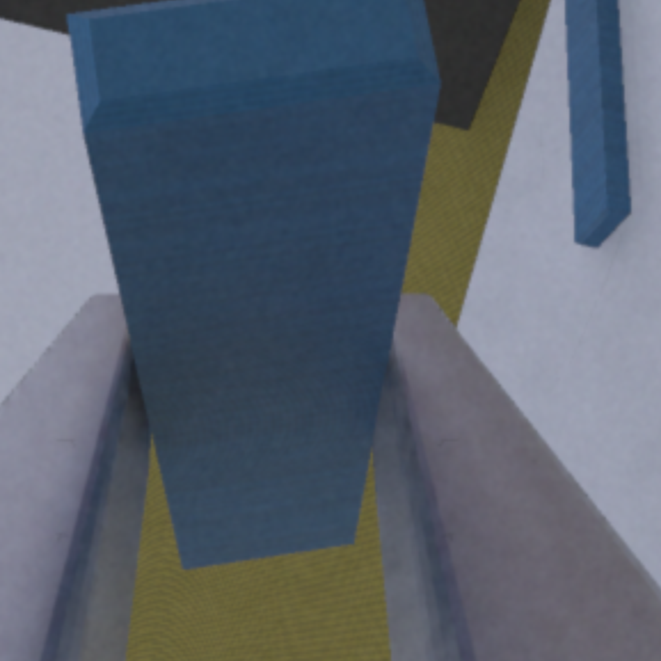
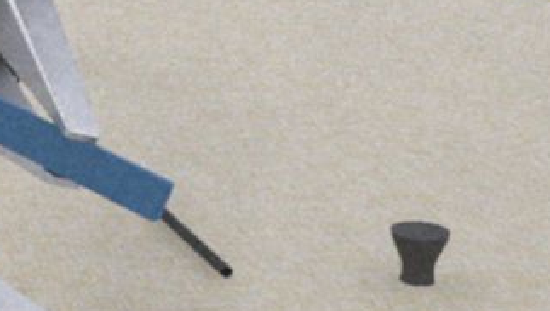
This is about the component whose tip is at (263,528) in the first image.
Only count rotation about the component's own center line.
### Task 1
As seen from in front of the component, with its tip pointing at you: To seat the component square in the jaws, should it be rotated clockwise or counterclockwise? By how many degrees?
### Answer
9° counterclockwise
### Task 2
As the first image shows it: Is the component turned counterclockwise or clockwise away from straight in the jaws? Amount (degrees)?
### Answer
9° counterclockwise
